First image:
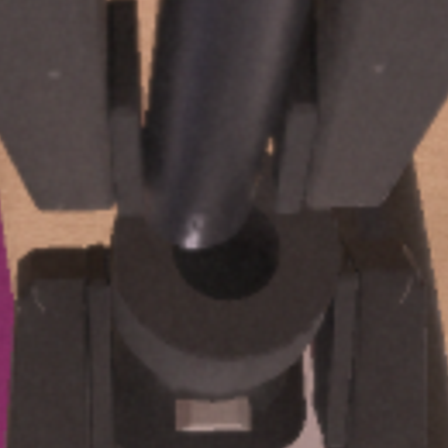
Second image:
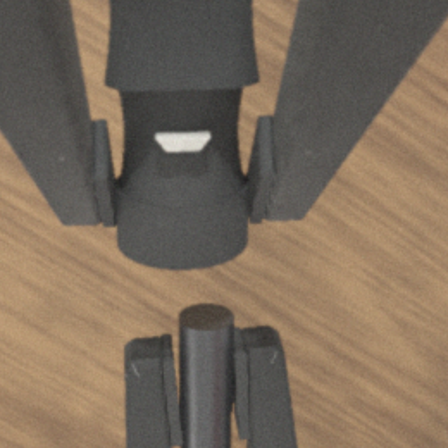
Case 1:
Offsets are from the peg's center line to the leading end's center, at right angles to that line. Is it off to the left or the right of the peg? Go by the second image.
left

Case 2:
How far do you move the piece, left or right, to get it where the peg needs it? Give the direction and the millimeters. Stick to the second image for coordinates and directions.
3.9 mm right

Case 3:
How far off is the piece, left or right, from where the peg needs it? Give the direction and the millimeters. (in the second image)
3.9 mm left
